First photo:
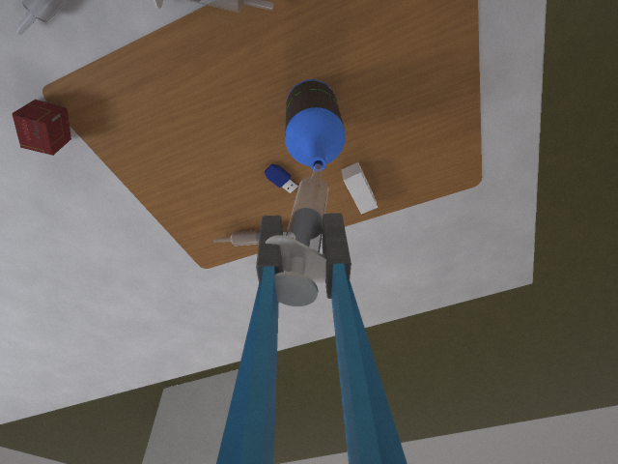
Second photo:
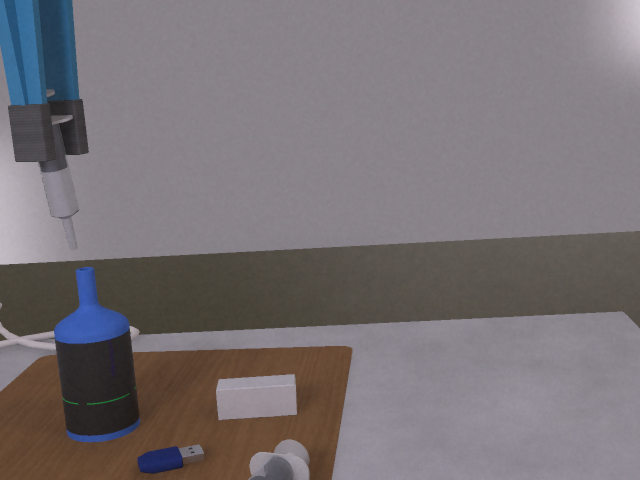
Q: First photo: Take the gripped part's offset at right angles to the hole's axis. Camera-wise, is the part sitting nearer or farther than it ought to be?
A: nearer

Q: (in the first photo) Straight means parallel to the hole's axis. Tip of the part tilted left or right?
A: Right

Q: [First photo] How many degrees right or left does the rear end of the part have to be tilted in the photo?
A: 10° right.

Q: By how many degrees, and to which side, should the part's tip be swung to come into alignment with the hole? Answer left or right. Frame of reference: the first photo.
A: 10 degrees, left
